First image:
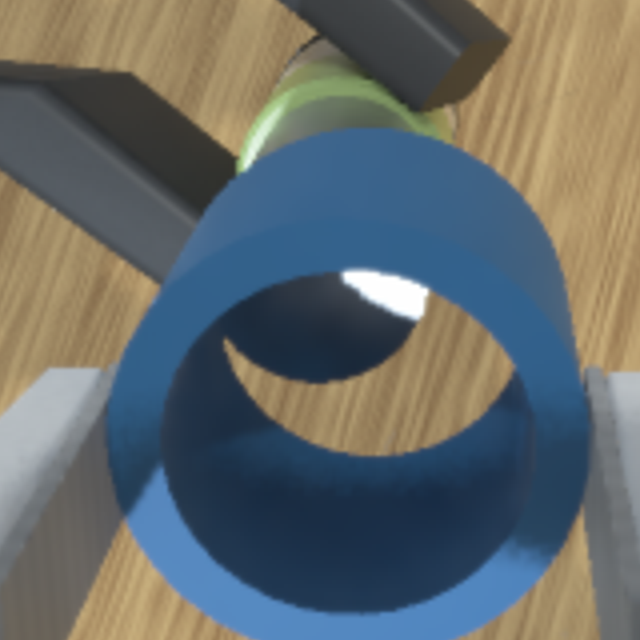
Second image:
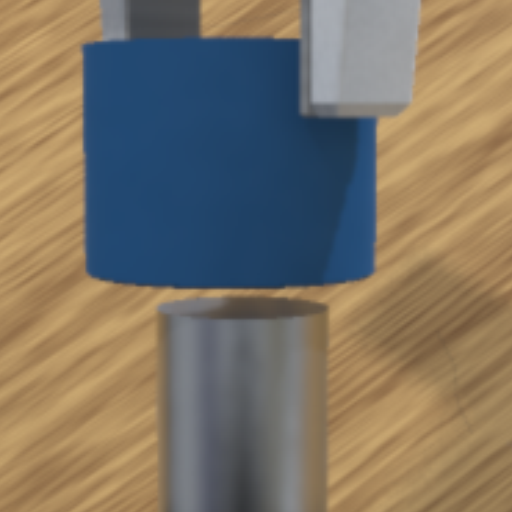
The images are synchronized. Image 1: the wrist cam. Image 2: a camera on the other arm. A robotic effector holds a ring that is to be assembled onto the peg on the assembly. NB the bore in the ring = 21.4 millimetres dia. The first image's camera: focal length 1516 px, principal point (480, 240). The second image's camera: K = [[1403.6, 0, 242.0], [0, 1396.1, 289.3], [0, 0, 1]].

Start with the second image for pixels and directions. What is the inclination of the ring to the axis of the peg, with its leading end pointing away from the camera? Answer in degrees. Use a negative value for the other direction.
0

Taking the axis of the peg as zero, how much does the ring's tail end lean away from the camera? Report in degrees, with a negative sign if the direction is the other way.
0

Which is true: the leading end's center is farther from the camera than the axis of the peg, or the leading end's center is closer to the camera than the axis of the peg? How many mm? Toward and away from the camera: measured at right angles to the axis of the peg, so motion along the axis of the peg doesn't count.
Farther, 4.5 mm

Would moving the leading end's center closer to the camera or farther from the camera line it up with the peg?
Closer

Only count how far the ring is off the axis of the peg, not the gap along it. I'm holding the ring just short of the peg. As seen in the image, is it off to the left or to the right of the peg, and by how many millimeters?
To the left, 1.1 mm
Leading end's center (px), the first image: (372, 317)
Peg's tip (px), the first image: (314, 280)
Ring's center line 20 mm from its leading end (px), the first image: (350, 439)
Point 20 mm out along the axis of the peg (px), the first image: (281, 392)
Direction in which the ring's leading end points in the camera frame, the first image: [0.00, -0.30, 0.95]
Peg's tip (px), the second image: (242, 307)
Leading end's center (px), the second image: (230, 272)
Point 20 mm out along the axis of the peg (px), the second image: (242, 89)
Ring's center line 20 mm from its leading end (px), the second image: (230, 60)
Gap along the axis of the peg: 2.8 mm
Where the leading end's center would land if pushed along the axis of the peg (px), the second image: (230, 300)
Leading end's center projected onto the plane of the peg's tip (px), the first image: (375, 303)

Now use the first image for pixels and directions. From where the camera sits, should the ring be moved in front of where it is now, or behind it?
in front
